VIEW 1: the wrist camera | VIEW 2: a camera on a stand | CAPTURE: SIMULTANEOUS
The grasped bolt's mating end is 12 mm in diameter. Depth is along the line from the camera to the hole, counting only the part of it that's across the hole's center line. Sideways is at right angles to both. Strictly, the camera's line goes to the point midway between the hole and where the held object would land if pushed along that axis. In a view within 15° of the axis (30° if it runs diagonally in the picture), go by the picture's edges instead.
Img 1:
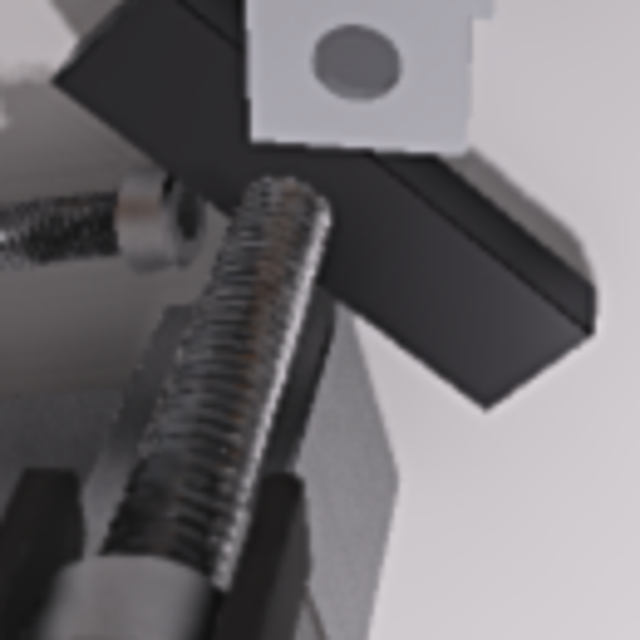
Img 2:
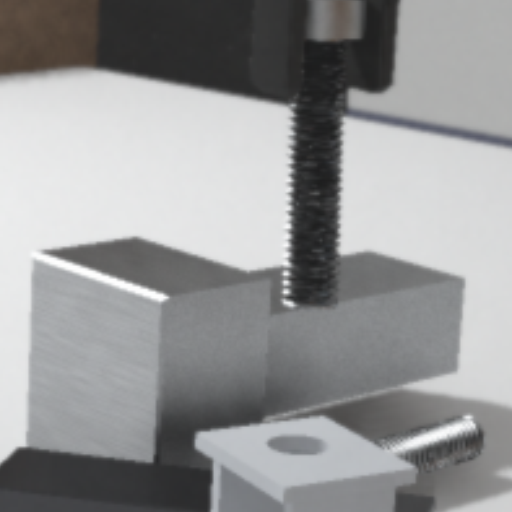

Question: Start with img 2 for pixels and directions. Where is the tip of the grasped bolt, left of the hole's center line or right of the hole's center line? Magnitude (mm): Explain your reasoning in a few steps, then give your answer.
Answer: Tip at [310, 304], hole at [298, 444]
Gap along the axis ≈ 28.7 mm
Pushed straight in, it lands at [301, 436]
Its miss has a component of 3.3 px right
Scale that way ≈ 4.81 px/mm
Offset = 3.3 / 4.81 = 0.7 mm
Answer: right, 0.7 mm
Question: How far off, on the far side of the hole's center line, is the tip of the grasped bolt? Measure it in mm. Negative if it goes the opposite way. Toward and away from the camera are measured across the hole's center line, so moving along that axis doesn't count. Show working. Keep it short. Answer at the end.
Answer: Img 2: tip at [310, 304], hole at [298, 444]
Img 1: tip at [284, 212], hole at [356, 63]
Let g be the gap along the axis, d the offset away from img 2's camera, and s the offset to the right in img 2
s ≈ 0.7 mm
In img 2 it looks 28.9 mm out along the axis: 0.95 g + 0.32 d = 28.9
In img 1 it looks 20.3 mm out along the axis: 0.57 g + 0.79 d - 0.23 s = 20.3
Solving: g = 28.7 mm, d = 5.2 mm
Answer: 5.2
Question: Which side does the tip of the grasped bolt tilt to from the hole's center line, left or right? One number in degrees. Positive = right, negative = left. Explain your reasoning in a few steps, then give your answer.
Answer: Tip at [310, 304]
50 mm back along its center line: [318, 62]
If it were straight, that would be at [325, 64]
The difference has a component of 6.8 px left
At about 4.96 px/mm, that's 6.8 / 4.96 = 1.4 mm
Its rear end leans asin(1.4 / 50) = 2° that way, so its tip points right
Answer: 2
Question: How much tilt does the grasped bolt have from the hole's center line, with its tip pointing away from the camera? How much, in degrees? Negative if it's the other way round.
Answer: -2
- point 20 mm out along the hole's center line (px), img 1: [326, 146]
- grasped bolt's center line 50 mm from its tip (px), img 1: [160, 566]
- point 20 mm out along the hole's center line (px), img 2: [303, 351]
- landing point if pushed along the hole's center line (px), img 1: [332, 86]
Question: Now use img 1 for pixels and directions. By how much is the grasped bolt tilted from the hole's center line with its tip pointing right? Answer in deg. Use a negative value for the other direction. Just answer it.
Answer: -1
